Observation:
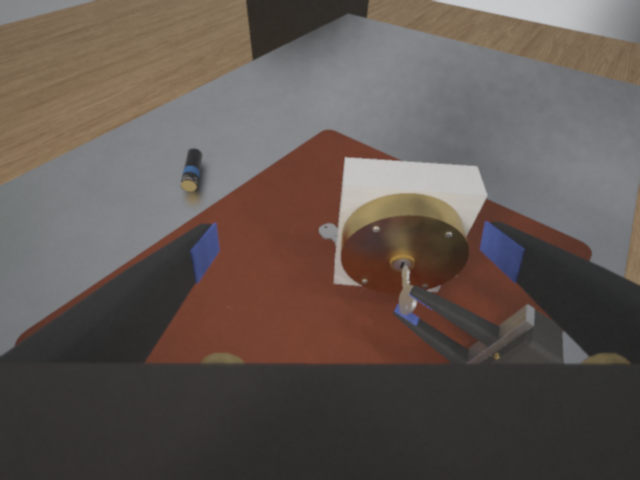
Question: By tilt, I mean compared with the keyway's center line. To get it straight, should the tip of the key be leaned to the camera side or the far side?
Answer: Lean it 6° to the far side.
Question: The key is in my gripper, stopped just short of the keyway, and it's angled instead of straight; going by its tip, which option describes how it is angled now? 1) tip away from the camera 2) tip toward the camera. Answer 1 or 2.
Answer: 2
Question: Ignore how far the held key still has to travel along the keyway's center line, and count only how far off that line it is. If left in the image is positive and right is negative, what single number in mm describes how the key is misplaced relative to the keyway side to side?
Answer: -2.4 mm
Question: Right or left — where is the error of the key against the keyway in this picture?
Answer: Right
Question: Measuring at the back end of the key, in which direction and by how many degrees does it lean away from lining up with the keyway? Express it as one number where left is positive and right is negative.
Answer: +2°
